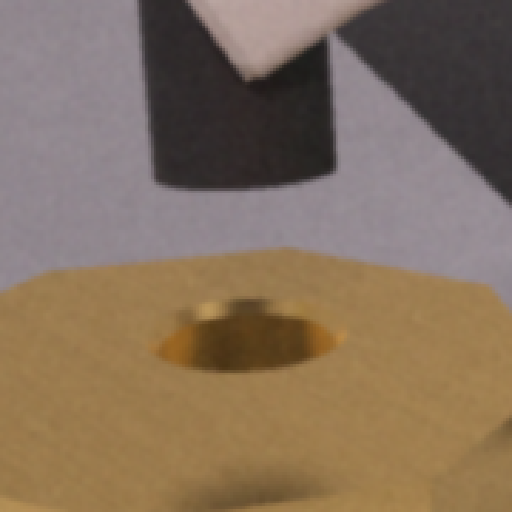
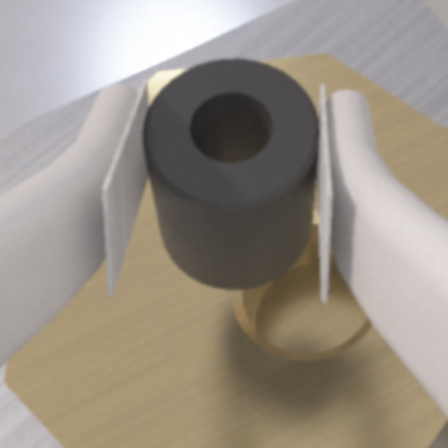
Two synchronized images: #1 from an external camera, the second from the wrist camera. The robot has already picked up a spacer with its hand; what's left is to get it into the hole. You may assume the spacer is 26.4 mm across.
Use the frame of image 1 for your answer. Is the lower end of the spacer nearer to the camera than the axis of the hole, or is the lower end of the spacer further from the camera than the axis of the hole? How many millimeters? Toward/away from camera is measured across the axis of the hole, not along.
Nearer, 10 mm

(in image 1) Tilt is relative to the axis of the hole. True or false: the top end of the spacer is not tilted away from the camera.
False

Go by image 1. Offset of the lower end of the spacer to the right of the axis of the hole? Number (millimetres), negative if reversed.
1

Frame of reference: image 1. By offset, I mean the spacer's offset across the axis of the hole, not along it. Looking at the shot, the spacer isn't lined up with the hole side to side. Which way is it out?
Right
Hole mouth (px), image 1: [247, 333]
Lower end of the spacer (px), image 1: [246, 172]
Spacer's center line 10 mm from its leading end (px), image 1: [241, 105]
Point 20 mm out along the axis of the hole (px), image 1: [242, 213]
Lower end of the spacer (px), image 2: [236, 216]
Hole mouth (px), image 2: [307, 281]
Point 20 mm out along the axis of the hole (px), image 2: [297, 238]
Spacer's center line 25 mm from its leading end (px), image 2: [232, 140]
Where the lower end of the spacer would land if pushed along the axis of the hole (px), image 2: [258, 283]
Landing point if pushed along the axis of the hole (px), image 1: [254, 356]
